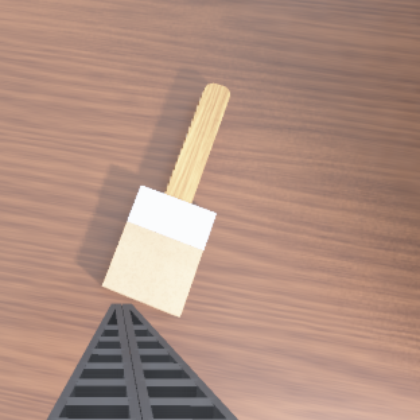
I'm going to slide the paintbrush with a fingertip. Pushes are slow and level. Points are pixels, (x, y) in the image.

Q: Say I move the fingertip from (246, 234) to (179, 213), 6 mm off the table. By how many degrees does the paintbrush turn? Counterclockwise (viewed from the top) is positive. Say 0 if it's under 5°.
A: 0
